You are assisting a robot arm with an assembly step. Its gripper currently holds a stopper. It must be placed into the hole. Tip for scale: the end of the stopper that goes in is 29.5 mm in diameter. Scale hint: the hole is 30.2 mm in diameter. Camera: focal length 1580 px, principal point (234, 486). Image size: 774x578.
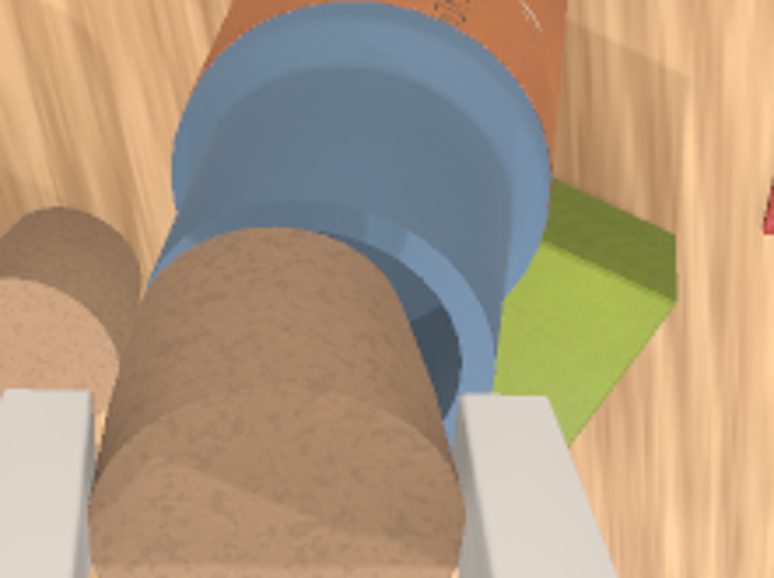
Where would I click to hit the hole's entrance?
(312, 358)
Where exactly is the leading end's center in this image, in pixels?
(269, 344)
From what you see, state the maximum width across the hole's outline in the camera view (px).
296
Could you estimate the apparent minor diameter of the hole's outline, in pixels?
235
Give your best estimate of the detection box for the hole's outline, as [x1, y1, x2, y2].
[168, 231, 460, 471]
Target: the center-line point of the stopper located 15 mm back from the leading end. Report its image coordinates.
(273, 447)
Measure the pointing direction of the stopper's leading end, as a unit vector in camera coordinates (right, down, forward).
[0.00, -0.66, 0.75]
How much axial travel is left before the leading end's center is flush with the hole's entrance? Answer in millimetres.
9.1 mm
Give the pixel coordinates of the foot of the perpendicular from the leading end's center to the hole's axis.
(298, 413)
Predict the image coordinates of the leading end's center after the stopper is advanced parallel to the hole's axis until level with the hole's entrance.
(285, 291)
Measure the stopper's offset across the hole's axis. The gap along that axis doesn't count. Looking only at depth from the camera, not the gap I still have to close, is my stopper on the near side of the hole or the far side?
It's on the near side.
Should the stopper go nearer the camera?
No
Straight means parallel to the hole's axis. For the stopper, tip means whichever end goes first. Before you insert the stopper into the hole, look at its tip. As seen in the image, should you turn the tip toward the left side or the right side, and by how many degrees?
The right side, 11 degrees
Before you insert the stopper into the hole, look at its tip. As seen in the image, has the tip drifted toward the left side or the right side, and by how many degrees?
The left side, 11 degrees
